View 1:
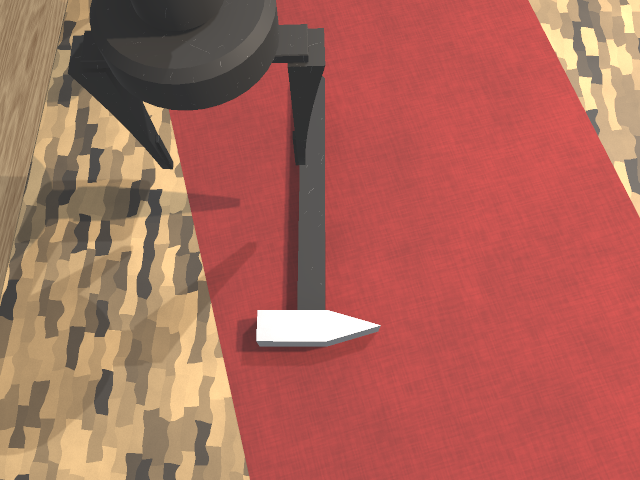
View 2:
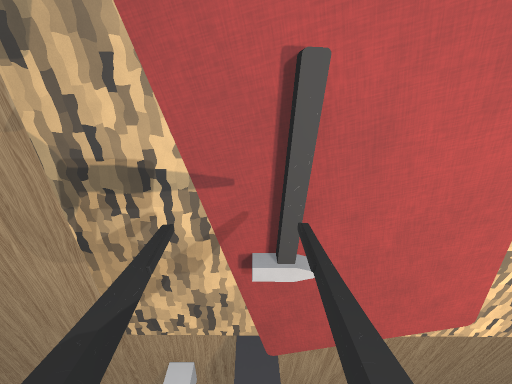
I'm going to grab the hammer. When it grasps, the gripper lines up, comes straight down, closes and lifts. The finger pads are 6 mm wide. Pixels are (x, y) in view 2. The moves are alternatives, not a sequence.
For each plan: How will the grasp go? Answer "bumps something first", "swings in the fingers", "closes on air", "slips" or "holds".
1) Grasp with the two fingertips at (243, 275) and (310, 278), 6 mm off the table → closes on air
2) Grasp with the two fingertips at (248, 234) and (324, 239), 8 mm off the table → holds
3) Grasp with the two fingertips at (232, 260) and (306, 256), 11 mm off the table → holds
